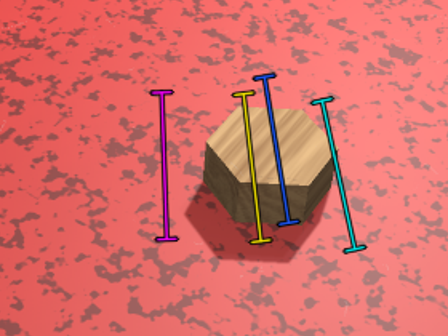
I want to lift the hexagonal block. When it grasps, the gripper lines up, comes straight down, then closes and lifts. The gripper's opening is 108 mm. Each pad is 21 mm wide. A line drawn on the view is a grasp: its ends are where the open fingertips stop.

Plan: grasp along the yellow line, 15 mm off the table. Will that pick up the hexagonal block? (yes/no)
yes
